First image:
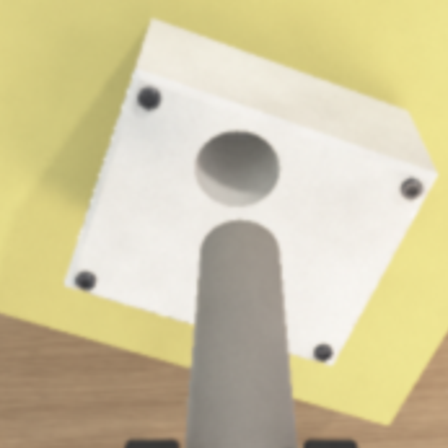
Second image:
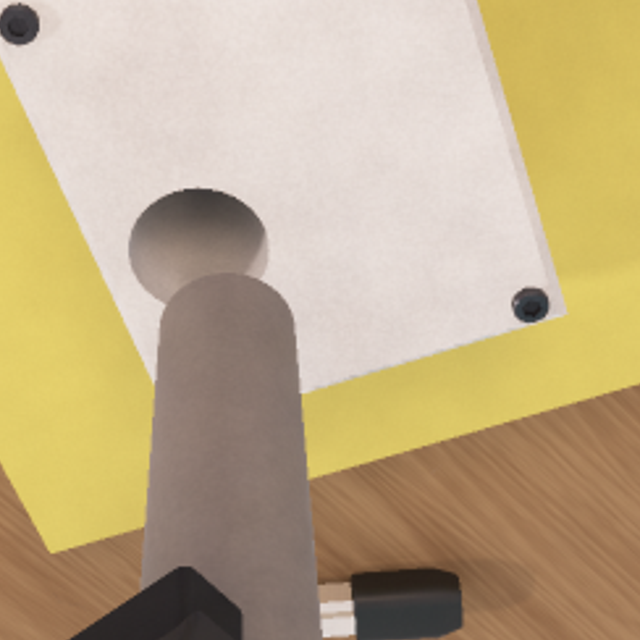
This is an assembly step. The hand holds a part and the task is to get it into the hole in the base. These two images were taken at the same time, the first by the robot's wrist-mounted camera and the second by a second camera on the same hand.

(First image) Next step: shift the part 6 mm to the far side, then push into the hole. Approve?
No. That move goes the wrong way. Shift the part 6 mm to the near side. Then guide it straight in.
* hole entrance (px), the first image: [237, 169]
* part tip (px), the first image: [239, 254]
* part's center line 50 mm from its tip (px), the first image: [240, 404]
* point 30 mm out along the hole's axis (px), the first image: [237, 228]
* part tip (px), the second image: [227, 331]
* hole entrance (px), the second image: [198, 251]
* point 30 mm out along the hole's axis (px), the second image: [195, 354]
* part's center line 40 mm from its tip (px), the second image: [228, 520]
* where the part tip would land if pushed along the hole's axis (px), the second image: [226, 226]
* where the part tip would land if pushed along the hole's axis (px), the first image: [239, 191]
